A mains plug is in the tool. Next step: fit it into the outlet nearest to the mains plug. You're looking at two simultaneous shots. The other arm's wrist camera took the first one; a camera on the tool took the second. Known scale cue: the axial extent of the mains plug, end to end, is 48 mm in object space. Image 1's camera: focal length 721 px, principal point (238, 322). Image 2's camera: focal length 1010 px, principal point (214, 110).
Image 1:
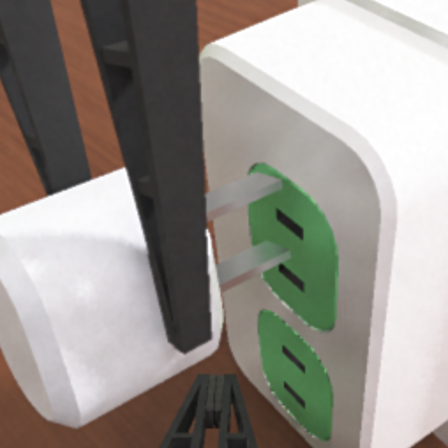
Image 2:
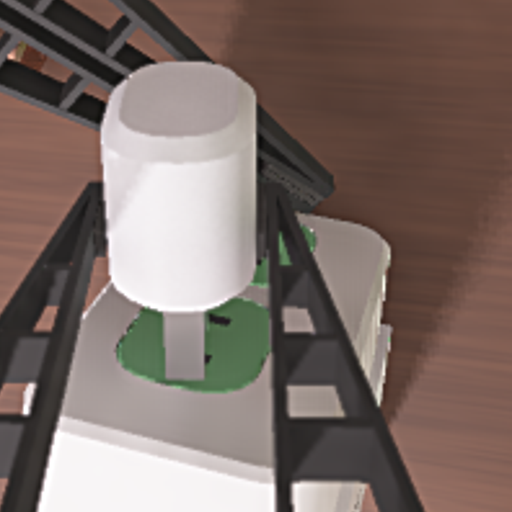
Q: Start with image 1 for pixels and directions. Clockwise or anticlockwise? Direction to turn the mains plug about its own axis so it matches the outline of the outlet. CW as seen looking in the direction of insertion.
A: clockwise
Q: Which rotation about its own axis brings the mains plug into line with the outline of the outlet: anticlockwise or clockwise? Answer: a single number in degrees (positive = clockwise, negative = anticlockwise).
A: 15
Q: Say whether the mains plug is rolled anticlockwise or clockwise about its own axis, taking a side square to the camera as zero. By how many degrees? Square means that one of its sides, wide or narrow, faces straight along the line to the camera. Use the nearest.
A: 29 deg clockwise
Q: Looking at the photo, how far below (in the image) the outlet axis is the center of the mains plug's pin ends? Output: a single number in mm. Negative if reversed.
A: -7
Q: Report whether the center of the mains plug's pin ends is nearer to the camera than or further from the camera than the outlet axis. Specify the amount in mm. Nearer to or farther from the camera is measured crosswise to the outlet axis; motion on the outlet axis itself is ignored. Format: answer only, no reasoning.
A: 7 mm nearer
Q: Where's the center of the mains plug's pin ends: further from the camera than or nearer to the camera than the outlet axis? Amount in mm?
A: 7 mm nearer
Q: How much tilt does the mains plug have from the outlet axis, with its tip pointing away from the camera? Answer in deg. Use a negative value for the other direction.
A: 7
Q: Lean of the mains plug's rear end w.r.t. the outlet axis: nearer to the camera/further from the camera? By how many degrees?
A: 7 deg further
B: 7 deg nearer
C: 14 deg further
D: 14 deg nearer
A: B
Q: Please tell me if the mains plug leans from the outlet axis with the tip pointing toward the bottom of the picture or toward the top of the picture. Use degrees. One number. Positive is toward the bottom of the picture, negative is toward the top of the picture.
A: 2
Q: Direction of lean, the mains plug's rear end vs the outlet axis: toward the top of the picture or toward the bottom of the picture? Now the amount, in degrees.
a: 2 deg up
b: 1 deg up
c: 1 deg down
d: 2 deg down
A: a
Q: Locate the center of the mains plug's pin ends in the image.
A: (275, 214)
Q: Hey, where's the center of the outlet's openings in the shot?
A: (290, 251)
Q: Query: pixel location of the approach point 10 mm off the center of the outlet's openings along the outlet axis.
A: (245, 276)
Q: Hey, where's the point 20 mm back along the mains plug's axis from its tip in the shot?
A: (178, 259)
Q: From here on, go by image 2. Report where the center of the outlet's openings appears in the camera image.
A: (199, 336)
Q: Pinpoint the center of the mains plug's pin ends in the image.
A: (187, 353)
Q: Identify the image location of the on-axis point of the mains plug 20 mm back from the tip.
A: (184, 255)
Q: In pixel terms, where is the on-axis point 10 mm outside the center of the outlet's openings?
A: (203, 287)
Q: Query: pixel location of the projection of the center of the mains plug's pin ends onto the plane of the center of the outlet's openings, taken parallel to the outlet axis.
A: (186, 365)
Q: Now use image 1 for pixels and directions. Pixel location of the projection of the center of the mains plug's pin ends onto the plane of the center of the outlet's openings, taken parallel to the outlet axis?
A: (287, 208)
